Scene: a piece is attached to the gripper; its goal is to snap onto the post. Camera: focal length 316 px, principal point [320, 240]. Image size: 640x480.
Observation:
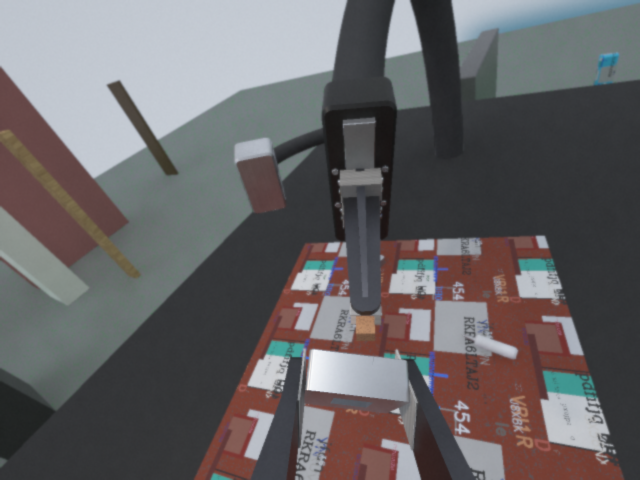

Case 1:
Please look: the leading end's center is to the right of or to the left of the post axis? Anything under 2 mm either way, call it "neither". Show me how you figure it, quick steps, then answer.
Leading end at [352, 365], post at [365, 337]
Gap along the axis ≈ 30.8 mm
Pushed straight on, it lands at [351, 292]
Its miss has a component of 12.8 px left
Scale that way ≈ 2.09 px/mm
Offset = 12.8 / 2.09 = 6.1 mm
Answer: left

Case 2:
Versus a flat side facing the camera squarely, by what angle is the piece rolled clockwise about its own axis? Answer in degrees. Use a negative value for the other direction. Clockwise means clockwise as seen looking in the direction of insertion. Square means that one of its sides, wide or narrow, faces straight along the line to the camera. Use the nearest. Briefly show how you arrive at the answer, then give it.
Across its leading end, its midline runs from [308, 360] to [396, 370]
Square to the camera, that would run from [308, 362] to [397, 369]
So it's rolled about 7° clockwise
Answer: 7

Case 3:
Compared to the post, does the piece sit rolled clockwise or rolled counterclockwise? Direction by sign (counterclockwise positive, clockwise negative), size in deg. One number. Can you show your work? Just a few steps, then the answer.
Across its leading end, its midline runs from [308, 360] to [396, 370]
Matched to the post, that would run from [309, 362] to [397, 369]
So it's rolled about 10° clockwise
Answer: -10

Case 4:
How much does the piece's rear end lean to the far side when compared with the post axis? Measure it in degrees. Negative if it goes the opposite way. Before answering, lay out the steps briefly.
Leading end at [352, 365]
10 mm back along its center line: [351, 395]
If it were straight, that would be at [352, 395]
The difference has a component of 0.8 px to the far side
At about 0.8 px/mm, that's 0.8 / 0.8 = 1.0 mm
Its rear end leans asin(1.0 / 10) = 6° that way, so its leading end points to the near side
Answer: 6

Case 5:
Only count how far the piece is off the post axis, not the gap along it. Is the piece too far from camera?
No

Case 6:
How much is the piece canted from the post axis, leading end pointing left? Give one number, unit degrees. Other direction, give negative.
-3

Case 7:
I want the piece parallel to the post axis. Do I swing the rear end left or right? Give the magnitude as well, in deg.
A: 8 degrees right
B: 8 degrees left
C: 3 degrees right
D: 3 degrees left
C
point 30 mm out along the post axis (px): [368, 398]
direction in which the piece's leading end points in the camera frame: [0.10, -0.82, 0.56]
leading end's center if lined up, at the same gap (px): [368, 399]
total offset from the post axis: 46.6 mm
